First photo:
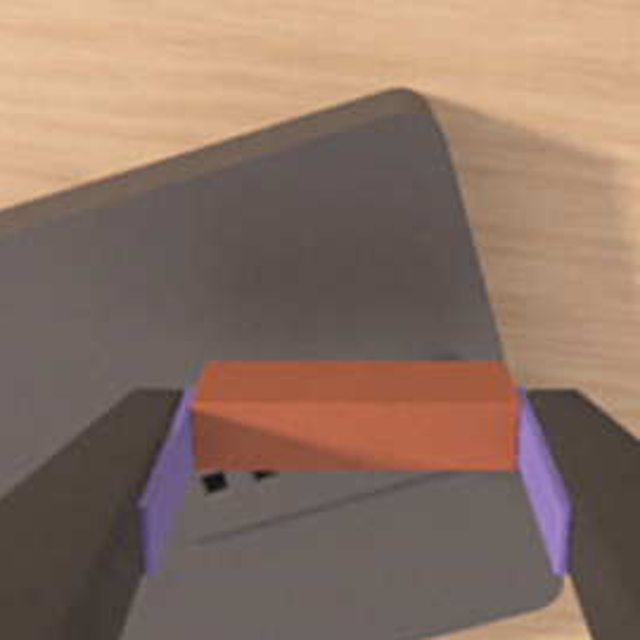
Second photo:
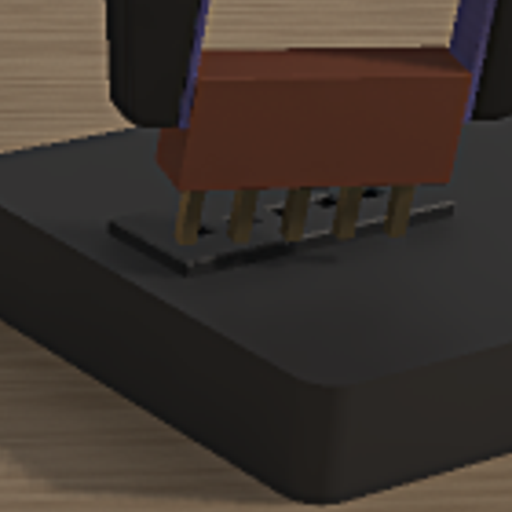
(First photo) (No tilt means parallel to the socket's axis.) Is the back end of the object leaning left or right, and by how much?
Left, 2°
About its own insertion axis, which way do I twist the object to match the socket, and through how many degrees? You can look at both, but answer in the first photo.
Counterclockwise, through 17 degrees.
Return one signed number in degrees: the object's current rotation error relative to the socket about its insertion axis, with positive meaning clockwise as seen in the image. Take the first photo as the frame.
17
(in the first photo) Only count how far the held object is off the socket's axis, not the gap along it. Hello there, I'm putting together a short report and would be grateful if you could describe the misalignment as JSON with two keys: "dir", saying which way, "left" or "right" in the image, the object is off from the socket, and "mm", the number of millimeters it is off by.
{"dir": "right", "mm": 7.1}
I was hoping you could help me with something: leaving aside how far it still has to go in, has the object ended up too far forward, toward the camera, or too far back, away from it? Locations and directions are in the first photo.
forward
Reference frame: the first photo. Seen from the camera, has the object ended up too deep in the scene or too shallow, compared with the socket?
Too shallow
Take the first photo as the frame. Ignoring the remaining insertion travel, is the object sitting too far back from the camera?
No.
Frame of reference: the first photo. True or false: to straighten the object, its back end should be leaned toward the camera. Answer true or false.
false
